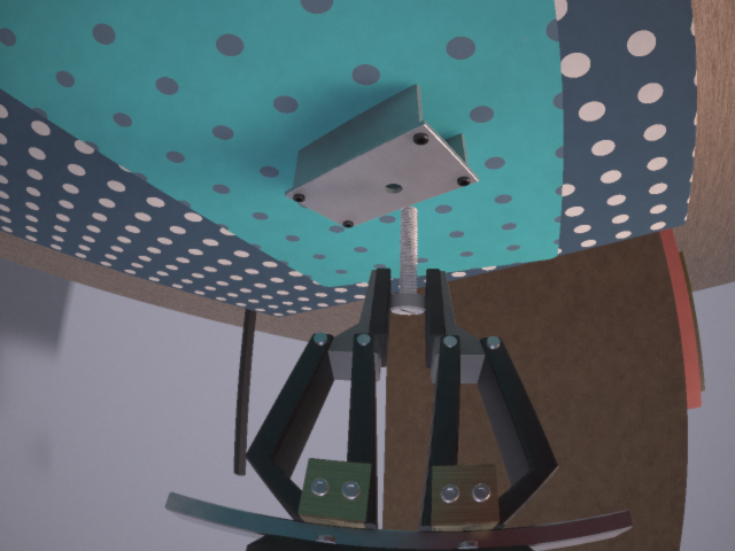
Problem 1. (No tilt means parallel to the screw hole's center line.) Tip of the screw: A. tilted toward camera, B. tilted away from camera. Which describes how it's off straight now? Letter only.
A

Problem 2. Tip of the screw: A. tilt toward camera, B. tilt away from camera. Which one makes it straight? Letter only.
B

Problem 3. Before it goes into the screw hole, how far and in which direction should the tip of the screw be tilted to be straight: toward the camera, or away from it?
3° away from the camera

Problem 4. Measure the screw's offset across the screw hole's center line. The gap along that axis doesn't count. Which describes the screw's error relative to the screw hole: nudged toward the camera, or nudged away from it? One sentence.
It's nudged toward the camera.

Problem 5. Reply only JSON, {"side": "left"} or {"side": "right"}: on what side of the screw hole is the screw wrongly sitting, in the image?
{"side": "right"}
